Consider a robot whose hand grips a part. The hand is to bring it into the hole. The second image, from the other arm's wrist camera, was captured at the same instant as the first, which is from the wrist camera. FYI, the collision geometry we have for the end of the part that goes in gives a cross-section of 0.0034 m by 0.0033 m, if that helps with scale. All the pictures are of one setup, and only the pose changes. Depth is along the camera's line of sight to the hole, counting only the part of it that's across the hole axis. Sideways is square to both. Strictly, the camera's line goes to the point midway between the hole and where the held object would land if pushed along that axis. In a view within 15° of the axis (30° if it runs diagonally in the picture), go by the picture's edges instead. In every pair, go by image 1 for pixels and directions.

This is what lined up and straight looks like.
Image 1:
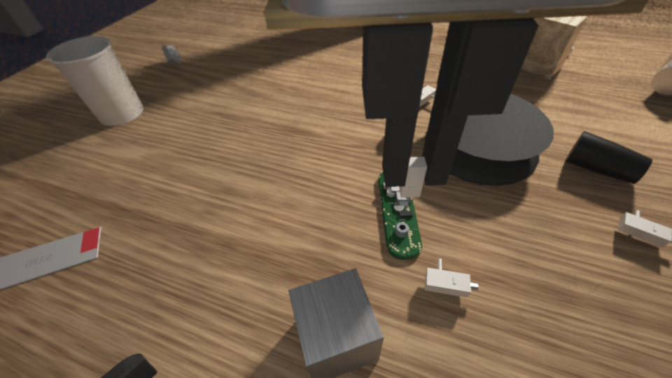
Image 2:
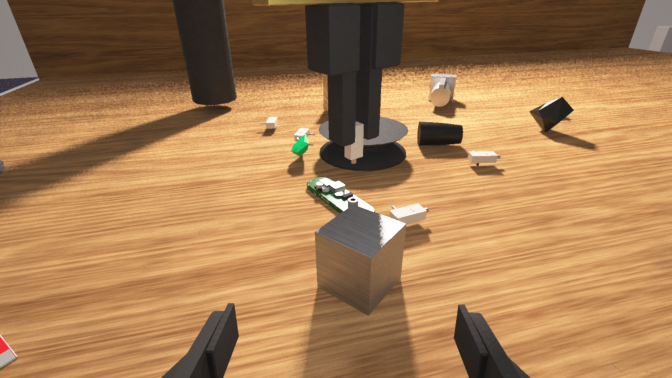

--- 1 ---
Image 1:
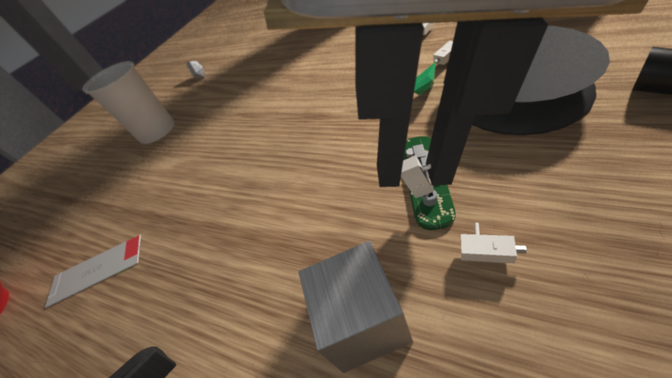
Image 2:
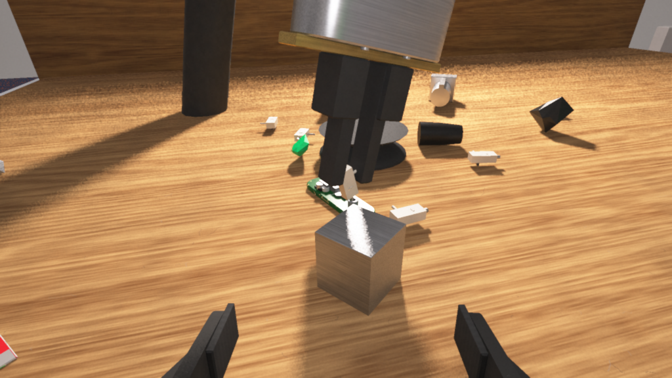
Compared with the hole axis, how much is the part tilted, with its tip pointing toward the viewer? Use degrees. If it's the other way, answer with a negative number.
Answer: -2
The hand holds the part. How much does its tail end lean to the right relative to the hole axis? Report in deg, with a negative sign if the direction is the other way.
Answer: -16
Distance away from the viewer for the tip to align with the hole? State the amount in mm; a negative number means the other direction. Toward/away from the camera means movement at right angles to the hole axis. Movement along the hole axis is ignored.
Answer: 0.7
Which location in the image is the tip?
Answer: (426, 194)
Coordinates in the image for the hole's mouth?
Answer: (429, 194)
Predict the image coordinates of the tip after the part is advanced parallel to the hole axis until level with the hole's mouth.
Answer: (426, 195)

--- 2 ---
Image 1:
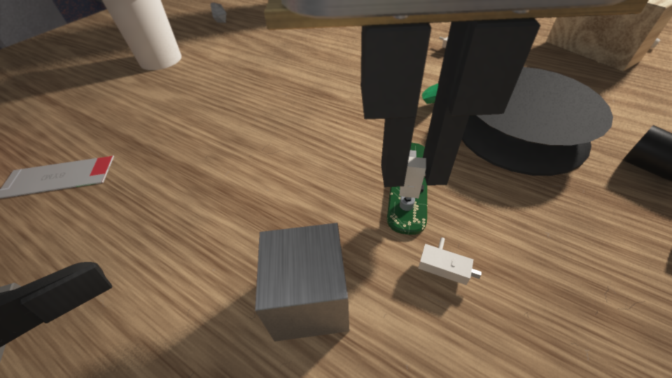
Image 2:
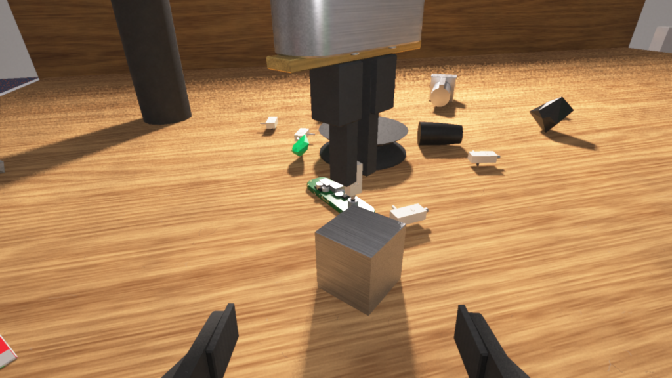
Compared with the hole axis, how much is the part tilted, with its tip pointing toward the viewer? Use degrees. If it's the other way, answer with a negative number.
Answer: 0
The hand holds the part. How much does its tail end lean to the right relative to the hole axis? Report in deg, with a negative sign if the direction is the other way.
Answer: 0
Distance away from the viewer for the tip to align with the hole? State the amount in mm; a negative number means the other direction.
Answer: -0.2
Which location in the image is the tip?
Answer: (408, 197)
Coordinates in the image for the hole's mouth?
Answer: (407, 198)
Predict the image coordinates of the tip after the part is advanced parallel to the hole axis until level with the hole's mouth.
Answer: (407, 198)

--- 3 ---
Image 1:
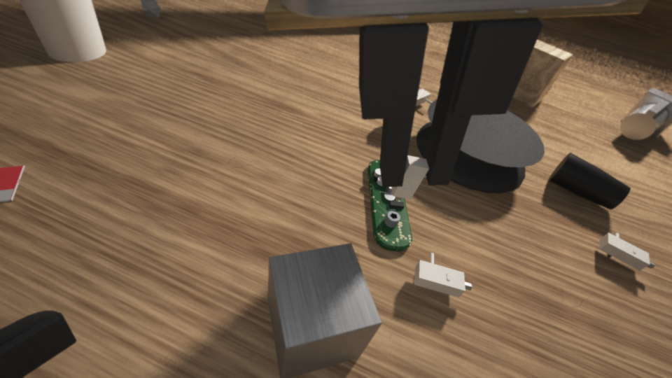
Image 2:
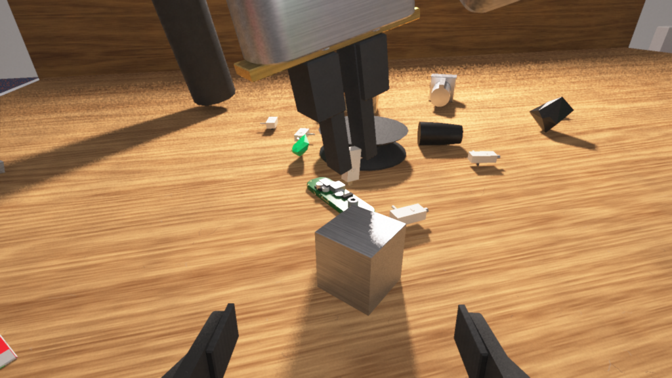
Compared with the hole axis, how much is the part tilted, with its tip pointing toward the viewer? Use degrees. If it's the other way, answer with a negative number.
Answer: 2
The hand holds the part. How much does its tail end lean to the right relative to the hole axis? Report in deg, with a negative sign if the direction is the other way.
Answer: 4
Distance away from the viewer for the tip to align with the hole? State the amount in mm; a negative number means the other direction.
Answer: -3.1
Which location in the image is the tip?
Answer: (397, 198)
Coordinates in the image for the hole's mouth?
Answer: (393, 216)
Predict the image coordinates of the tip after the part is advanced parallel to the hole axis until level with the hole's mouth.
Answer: (392, 211)
